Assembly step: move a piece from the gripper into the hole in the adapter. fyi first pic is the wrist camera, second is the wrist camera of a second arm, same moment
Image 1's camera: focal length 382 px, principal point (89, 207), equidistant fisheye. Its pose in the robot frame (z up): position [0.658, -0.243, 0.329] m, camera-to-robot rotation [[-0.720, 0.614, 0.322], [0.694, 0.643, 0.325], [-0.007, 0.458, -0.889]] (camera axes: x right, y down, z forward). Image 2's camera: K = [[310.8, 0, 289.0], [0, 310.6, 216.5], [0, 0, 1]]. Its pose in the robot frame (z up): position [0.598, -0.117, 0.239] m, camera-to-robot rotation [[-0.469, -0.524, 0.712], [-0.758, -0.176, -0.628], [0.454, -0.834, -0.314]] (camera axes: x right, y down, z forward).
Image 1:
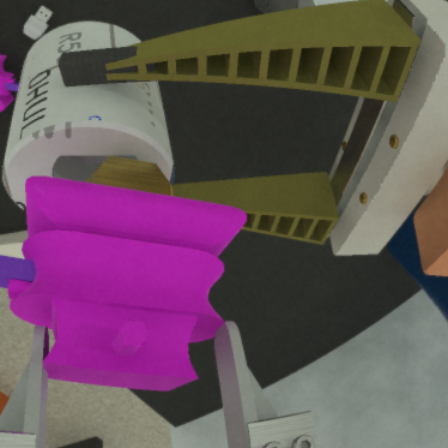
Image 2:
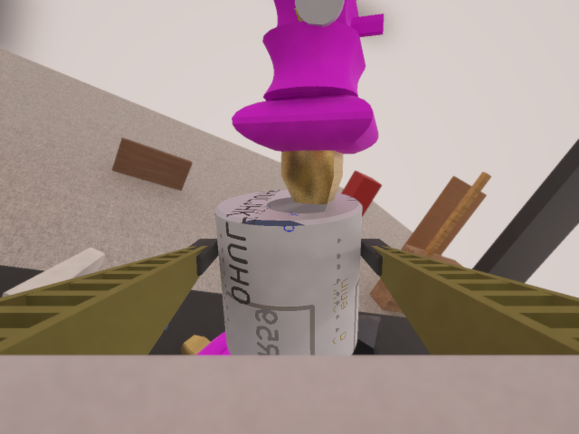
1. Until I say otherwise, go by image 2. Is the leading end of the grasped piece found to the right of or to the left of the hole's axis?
Right
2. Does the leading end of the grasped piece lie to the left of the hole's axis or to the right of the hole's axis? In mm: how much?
Right, 5 mm
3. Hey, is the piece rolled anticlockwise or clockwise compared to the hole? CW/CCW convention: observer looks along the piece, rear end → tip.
Clockwise
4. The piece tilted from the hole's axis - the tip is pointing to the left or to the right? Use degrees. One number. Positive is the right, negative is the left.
-1
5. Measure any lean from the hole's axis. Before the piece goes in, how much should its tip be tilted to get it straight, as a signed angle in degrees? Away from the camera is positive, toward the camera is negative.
+6°
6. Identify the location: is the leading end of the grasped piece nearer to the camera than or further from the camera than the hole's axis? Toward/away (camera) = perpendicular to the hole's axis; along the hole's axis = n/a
Nearer
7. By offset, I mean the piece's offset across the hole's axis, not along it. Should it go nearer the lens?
No
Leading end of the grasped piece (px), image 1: (130, 169)
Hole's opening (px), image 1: (97, 174)
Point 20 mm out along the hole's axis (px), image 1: (97, 222)
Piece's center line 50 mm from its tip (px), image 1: (119, 315)
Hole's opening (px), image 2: (303, 203)
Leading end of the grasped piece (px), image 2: (317, 201)
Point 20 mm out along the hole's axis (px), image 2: (303, 156)
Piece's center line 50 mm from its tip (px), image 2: (319, 64)
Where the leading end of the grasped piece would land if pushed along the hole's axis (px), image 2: (317, 210)
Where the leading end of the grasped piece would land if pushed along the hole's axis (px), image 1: (129, 161)
